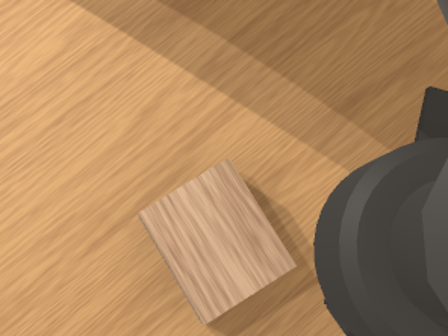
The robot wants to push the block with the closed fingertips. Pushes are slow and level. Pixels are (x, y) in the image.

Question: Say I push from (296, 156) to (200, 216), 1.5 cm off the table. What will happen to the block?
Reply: It slides, and turns counterclockwise by about 35° (seen from above).

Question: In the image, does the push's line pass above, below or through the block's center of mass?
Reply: Above it

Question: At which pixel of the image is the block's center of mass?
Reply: (214, 240)

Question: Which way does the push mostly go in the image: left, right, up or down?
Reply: left
